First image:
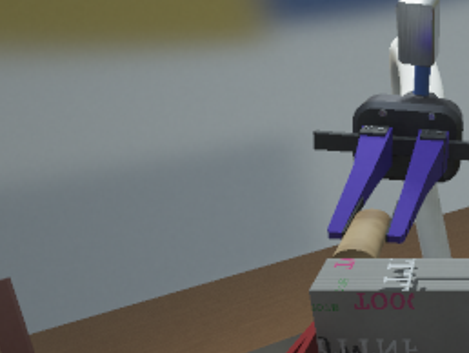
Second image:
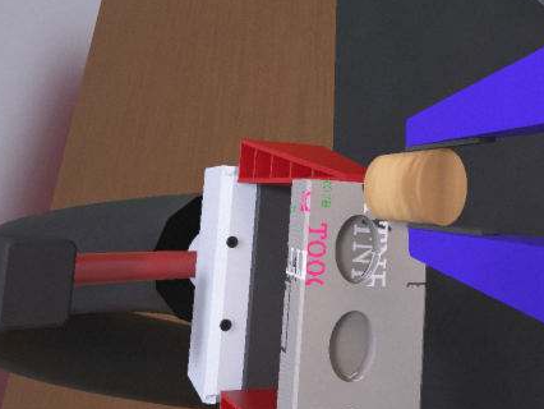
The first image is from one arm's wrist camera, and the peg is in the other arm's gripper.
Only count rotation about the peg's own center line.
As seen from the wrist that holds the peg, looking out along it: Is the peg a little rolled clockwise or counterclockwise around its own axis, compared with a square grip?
Clockwise
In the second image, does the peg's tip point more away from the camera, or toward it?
Away
